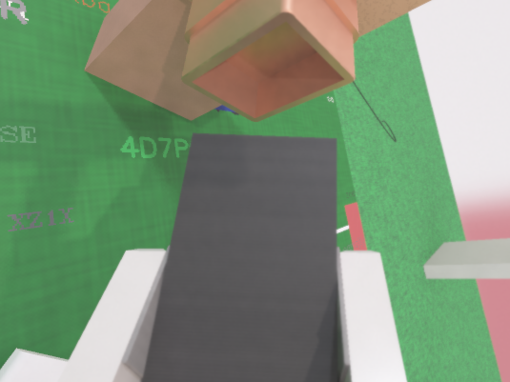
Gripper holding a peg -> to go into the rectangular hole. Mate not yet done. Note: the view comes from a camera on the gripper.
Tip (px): [269, 154]
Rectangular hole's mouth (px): [267, 80]
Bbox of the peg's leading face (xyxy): [192, 133, 337, 171]
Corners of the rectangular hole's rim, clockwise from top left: [191, 81], [286, 21], [344, 79], [254, 118]
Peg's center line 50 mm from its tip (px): [251, 353]
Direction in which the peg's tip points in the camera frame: [0.04, -0.92, 0.38]
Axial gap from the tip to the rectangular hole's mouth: 25 mm
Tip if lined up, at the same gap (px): [260, 150]
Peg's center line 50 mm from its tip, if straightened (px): [254, 354]
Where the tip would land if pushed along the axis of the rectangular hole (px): [274, 85]
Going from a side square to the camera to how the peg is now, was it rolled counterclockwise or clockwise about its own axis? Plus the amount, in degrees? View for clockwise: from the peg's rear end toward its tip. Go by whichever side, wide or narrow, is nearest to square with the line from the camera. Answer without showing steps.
Counterclockwise, 8°
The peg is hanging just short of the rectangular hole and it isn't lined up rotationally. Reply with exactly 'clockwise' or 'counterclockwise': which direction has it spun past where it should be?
clockwise
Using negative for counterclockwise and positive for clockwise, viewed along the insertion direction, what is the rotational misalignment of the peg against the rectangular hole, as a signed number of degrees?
+38°
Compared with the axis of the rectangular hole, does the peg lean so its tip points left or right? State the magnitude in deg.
Right, 1°
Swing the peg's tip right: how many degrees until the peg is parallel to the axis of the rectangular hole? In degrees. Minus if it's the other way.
-1
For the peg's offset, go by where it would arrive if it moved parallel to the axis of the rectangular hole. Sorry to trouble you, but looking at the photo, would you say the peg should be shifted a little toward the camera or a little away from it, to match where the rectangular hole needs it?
toward
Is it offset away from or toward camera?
Away
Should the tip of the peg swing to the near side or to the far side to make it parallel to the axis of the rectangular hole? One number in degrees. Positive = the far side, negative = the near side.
1
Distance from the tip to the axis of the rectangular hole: 3 mm
